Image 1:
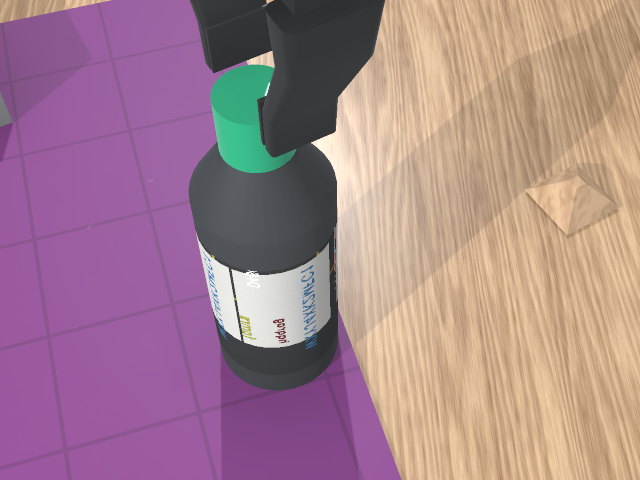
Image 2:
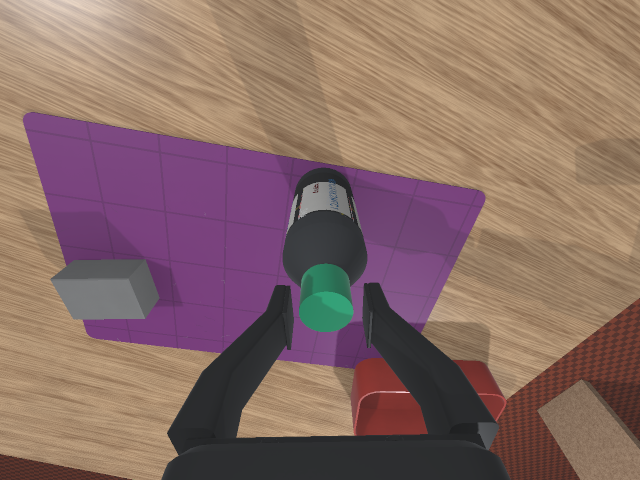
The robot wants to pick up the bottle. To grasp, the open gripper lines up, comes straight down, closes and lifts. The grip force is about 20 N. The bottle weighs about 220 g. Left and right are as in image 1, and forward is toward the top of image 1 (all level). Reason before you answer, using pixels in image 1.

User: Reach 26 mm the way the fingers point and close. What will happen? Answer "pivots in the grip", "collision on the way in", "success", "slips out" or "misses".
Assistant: Open fingertips: [250, 114] and [296, 180]
Their height above the table: 132 mm
Way in: clear.
The fingers overlap it by 28 mm from their tips.
Width at the pads: 29 mm
Once gripped, the pads press on it about 30° from head-on.
Weight: about 220 g
Center of mass: [270, 255], 4 mm horizontally from the middle of where it's gripped
The pads can hold that.
Answer: success
